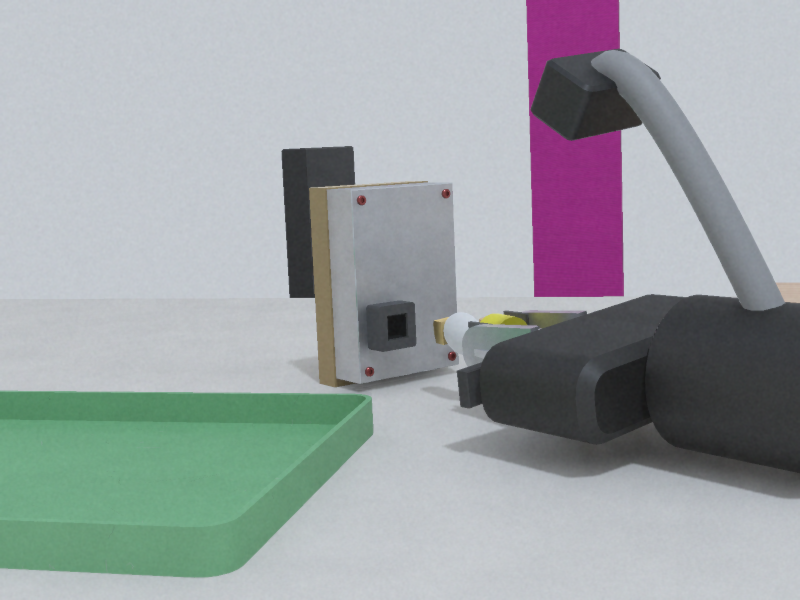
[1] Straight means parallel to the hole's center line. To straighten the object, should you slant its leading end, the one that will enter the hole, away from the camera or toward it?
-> toward
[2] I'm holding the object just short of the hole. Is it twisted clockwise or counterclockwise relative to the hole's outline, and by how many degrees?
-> Counterclockwise, 5 degrees.
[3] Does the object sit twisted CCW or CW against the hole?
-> It sits twisted 5° CCW.
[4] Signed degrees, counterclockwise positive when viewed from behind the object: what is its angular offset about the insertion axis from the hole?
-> +5
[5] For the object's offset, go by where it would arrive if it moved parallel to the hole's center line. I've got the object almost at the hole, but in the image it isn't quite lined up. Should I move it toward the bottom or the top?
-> bottom
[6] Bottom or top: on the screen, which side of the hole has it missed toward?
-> top
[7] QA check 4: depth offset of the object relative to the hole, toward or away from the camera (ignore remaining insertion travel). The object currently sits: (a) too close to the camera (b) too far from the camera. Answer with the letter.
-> b
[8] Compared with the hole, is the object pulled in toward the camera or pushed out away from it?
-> Pushed out
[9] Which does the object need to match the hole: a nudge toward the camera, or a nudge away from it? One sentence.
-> It needs a nudge toward the camera.
